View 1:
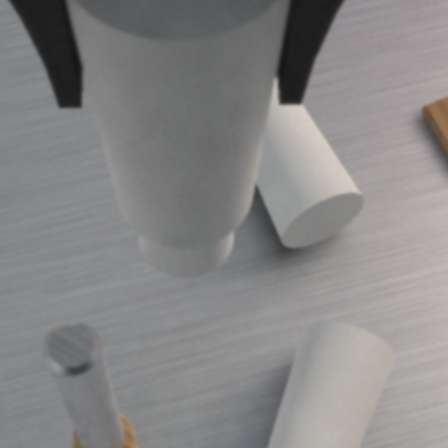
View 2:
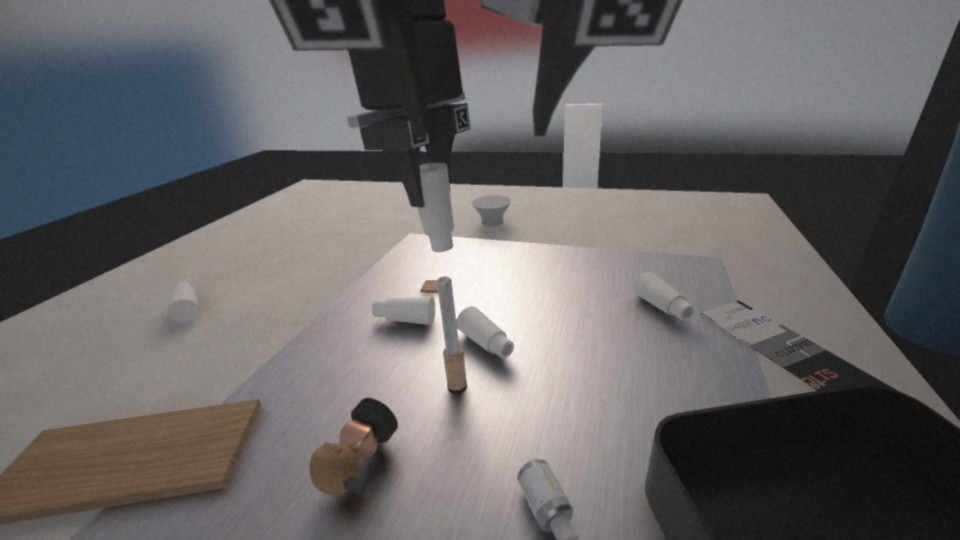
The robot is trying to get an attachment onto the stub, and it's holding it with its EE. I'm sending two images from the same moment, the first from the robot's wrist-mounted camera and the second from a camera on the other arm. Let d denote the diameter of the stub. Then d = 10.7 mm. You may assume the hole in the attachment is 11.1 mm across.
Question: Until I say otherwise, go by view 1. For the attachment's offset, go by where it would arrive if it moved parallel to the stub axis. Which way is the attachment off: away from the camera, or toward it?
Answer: away
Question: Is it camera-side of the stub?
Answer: No.
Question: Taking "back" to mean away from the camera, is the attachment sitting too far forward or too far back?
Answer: too far back
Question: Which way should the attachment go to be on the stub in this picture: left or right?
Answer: left
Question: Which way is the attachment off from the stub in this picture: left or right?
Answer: right
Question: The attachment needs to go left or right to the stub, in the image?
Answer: Left
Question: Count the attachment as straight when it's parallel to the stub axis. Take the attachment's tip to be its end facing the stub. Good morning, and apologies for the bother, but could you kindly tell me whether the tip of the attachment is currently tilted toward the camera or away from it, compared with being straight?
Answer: Toward
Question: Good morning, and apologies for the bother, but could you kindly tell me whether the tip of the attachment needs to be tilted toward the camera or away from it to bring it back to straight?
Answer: Away
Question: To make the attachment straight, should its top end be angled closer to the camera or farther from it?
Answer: It should be angled closer to the camera.
